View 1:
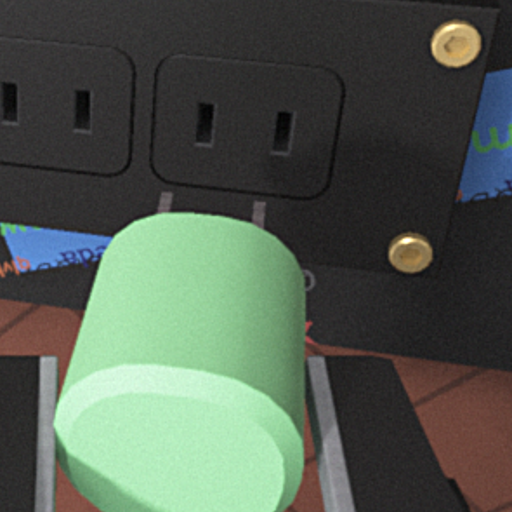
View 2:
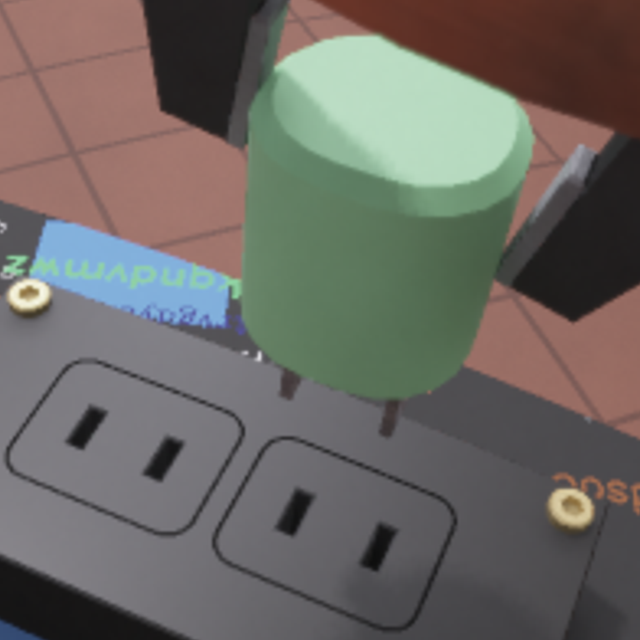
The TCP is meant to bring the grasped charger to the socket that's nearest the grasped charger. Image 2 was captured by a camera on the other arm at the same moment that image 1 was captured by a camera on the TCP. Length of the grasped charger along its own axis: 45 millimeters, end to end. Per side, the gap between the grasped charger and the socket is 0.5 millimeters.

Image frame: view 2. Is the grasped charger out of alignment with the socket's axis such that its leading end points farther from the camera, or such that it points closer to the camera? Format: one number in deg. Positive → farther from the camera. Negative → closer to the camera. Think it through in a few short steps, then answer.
Leading end at [343, 400]
30 mm back along its center line: [376, 222]
If it were straight, that would be at [379, 213]
The difference has a component of 9.9 px closer to the camera
At about 6.45 px/mm, that's 9.9 / 6.45 = 1.5 mm
Its rear end leans asin(1.5 / 30) = 3° that way, so its leading end points farther from the camera
=> 3

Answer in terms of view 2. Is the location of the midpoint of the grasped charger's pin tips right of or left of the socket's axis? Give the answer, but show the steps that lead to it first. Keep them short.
Leading end at [343, 400], socket at [337, 529]
Gap along the axis ≈ 27.0 mm
Pushed straight in, it lands at [318, 523]
Its miss has a component of 19.5 px left
Scale that way ≈ 7.17 px/mm
Offset = 19.5 / 7.17 = 2.7 mm
=> left

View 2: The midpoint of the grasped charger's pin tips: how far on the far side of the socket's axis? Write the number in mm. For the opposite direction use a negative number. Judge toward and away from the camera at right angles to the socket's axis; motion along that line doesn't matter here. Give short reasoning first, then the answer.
View 2: leading end at [343, 400], socket at [337, 529]
View 1: leading end at [212, 214], socket at [243, 128]
Let g be the gap along the axis, d the offset away from view 2's camera, and s the offset to the right in view 2
s ≈ -2.7 mm
In view 2 it looks 15.3 mm out along the axis: 0.55 g + 0.83 d + 0.01 s = 15.3
In view 1 it looks 12.4 mm out along the axis: 0.45 g - 0.87 d - 0.2 s = 12.4
Solving: g = 27.2 mm, d = 0.4 mm
=> 0.4

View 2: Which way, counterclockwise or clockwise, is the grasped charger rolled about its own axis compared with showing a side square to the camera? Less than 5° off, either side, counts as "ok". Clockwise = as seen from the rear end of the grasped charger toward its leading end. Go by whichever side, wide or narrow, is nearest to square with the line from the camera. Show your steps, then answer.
Across its leading end, its midline runs from [289, 379] to [398, 421]
Square to the camera, that would run from [285, 389] to [401, 411]
So it's rolled about 12° clockwise
=> clockwise
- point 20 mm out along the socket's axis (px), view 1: [235, 190]
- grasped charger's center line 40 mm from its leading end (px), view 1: [179, 429]
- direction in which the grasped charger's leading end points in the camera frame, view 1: [0.19, -0.51, 0.84]
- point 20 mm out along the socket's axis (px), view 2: [357, 442]
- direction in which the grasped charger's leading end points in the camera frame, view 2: [-0.02, 0.45, 0.89]
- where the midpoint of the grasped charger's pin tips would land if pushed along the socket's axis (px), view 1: [226, 128]

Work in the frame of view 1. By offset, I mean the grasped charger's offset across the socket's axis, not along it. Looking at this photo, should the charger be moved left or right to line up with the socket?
It should be moved right.

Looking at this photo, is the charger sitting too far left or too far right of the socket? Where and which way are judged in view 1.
It's sitting too far left.
